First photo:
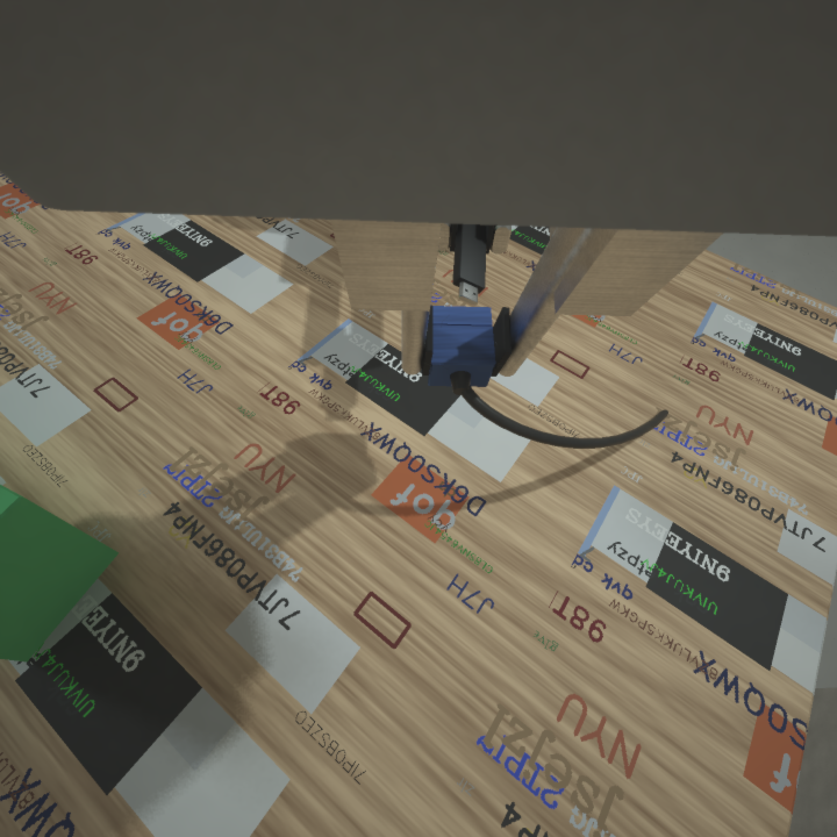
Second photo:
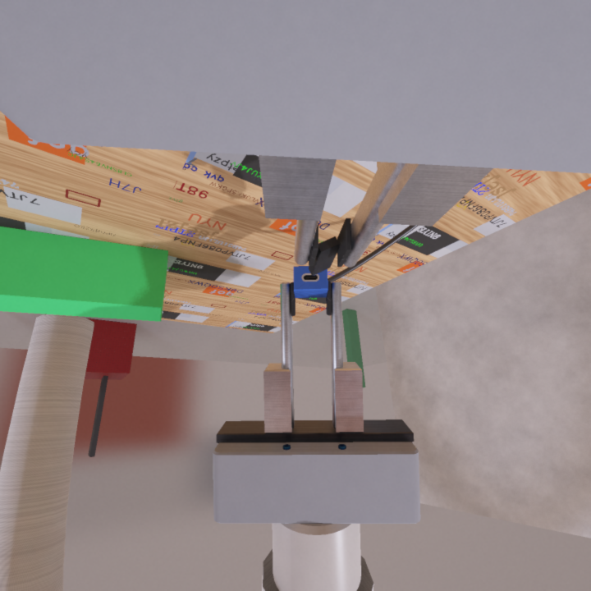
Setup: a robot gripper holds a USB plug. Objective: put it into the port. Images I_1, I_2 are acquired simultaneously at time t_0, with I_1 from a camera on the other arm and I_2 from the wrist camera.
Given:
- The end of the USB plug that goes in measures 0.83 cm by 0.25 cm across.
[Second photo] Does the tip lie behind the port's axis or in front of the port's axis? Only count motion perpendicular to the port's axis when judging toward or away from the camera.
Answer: behind
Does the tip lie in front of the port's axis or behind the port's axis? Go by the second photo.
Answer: behind
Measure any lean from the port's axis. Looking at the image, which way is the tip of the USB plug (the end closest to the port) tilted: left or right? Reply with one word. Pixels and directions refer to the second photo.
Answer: left
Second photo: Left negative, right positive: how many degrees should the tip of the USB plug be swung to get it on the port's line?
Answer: 5°
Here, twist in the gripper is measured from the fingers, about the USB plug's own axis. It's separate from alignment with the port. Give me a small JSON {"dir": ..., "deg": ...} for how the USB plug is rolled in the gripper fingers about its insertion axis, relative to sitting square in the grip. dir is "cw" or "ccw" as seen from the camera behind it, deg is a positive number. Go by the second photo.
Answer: {"dir": "ccw", "deg": 28}
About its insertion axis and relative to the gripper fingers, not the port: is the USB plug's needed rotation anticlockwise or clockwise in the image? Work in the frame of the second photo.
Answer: clockwise
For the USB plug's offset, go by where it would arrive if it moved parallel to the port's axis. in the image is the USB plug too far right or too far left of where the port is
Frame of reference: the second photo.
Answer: too far right
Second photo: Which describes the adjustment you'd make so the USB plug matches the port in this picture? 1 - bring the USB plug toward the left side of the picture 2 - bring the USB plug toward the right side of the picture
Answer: 1
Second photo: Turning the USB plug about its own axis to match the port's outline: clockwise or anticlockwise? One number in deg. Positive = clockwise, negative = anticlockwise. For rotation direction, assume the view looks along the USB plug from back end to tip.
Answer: 25
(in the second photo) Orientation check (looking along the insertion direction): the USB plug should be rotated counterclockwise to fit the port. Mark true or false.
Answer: False
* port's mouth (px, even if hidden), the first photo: (457, 319)
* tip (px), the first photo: (468, 300)
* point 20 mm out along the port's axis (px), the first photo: (455, 277)
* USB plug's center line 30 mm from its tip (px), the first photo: (470, 242)
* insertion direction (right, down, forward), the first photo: [0.00, 0.91, -0.41]
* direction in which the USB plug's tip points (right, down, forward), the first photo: [-0.08, 0.91, -0.41]
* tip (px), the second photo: (317, 271)
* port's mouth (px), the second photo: (310, 277)
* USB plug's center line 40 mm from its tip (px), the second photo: (327, 246)
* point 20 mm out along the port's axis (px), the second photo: (310, 267)
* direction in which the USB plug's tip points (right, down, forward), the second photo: [-0.05, 0.22, 0.97]
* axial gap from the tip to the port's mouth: 0.94 cm
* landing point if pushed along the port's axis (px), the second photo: (317, 276)
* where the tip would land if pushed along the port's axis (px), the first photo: (469, 321)
